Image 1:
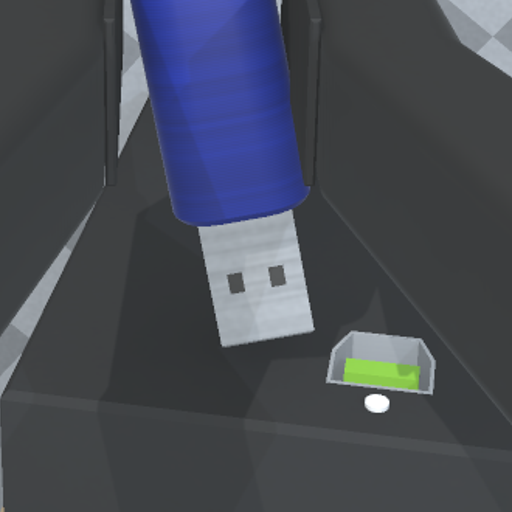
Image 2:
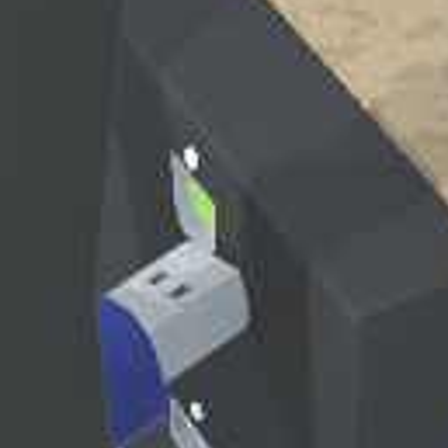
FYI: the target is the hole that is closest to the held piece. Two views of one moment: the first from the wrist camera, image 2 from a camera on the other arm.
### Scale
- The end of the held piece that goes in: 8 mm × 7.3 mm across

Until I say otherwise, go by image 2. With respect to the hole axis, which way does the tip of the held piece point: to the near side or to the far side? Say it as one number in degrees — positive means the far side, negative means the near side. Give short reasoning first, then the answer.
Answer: If it were straight, the held piece would be seen about 70° from end-on
It's seen about 66° from end-on
Its back end leans 70 - 66 = 4° to the near side, so its tip points to the far side
Final answer: 4
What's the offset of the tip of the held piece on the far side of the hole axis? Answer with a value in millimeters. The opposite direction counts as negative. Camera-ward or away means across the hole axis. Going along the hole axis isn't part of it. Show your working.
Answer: Image 2: tip at x=222, y=284, hole at x=194, y=211
Image 1: tip at x=266, y=323, hole at x=382, y=361
Let g be the gap along the axis, d the offset away from image 2's camera, and s the offset downward in image 2
s ≈ 7.4 mm
In image 2 it looks -0.3 mm out along the axis: 0.94 g + 0.34 d - 0.01 s = -0.3
In image 1 it looks -10.2 mm across the axis (right is positive): 0.74 d - 0.67 s = -10.2
Solving: g = 2.3 mm, d = -7.1 mm
Final answer: -7.1
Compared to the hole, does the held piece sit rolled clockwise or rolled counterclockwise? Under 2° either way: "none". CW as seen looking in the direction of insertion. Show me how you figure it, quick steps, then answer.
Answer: Across its tip, its midline runs from x=214, y=254 to x=231, y=315
Matched to the hole, that would run from x=219, y=257 to x=226, y=311
So it's rolled about 11° counterclockwise
Final answer: counterclockwise
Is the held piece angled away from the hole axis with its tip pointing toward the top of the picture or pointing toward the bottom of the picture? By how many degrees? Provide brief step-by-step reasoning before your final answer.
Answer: Tip at x=222, y=284
10 mm back along its center line: x=143, y=339
If it were straight, that would be at x=129, y=317
The difference has a component of 24.5 px toward the bottom of the picture
At about 10.76 px/mm, that's 24.5 / 10.76 = 2.3 mm
Its back end leans asin(2.3 / 10) = 13° that way, so its tip points toward the top of the picture
Final answer: 13° up
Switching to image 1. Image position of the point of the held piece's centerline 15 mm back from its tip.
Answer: x=235, y=162
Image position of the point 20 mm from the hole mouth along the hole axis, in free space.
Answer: x=395, y=154
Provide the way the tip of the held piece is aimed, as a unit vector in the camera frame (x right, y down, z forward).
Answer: [0.19, 0.96, 0.22]
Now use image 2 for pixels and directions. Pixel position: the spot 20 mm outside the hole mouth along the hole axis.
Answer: x=9, y=274
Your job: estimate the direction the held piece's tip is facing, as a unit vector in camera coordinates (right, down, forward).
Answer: [0.74, -0.59, 0.34]
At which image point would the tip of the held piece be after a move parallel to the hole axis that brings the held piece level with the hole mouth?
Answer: x=243, y=277
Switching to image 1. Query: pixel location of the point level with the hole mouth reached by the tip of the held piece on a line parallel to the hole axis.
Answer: x=265, y=345
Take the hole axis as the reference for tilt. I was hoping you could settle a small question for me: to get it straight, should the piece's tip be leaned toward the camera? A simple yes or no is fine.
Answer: No
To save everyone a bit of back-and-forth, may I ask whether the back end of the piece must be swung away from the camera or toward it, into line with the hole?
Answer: Toward
